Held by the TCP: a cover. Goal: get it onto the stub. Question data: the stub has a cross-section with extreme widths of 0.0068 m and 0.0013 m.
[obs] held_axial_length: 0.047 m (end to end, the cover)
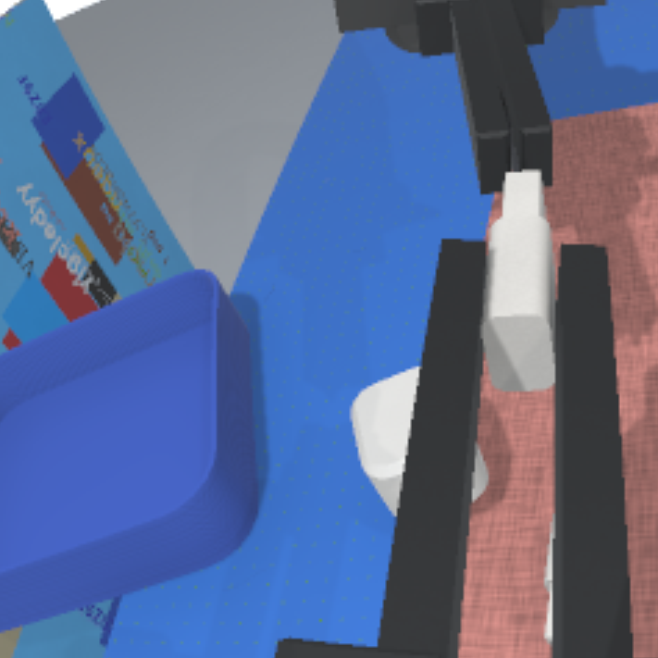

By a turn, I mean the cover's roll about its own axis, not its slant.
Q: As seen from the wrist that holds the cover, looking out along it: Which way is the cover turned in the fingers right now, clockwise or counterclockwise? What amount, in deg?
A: Counterclockwise, 8.3 degrees
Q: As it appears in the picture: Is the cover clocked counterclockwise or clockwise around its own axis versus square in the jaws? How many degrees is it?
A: Counterclockwise, 8.3 degrees
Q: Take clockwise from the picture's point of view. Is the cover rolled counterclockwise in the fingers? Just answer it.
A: Yes
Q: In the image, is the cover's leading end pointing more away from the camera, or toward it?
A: Away
